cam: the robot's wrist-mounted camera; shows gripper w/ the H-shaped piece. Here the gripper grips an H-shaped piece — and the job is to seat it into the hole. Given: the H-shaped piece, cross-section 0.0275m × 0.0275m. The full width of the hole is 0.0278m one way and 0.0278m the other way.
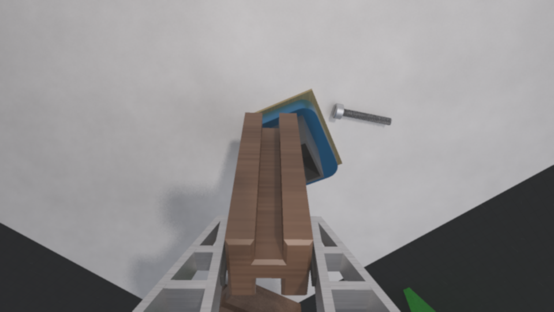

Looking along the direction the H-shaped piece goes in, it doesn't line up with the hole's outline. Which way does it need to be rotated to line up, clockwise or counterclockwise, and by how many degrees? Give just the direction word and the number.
counterclockwise 25
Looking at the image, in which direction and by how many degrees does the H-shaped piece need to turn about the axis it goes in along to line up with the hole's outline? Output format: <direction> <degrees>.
counterclockwise 25
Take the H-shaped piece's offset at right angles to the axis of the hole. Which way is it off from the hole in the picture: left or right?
Left
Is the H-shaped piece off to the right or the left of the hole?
It's off to the left.
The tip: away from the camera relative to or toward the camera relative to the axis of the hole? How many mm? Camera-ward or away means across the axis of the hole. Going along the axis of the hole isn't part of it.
Toward, 33.1 mm
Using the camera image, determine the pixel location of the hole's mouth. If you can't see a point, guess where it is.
(293, 167)
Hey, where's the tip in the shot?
(270, 134)
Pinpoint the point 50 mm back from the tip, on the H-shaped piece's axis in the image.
(269, 190)
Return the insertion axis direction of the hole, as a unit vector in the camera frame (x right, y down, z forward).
[-0.01, -0.54, 0.84]
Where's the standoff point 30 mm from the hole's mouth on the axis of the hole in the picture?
(295, 197)
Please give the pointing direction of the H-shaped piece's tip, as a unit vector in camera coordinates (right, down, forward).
[-0.01, -0.54, 0.84]
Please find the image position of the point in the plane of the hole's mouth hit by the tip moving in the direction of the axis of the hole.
(270, 122)
